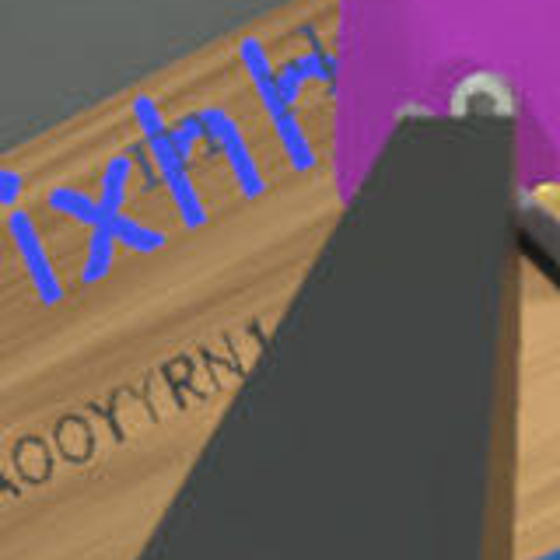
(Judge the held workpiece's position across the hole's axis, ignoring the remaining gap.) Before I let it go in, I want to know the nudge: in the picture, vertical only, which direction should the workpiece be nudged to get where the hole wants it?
Down
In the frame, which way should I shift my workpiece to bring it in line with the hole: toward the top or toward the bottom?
bottom
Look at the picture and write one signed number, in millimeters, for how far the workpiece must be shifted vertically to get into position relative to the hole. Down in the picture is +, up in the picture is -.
+1 mm
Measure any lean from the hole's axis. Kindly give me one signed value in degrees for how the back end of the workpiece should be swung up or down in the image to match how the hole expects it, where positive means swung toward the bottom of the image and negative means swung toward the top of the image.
-1.9°
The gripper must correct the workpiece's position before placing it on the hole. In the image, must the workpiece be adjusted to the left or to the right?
To the right
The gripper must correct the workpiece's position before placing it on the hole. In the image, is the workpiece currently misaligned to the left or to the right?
To the left
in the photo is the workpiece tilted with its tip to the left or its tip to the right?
left
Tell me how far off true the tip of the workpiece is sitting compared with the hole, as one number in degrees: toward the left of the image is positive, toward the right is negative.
25.0°
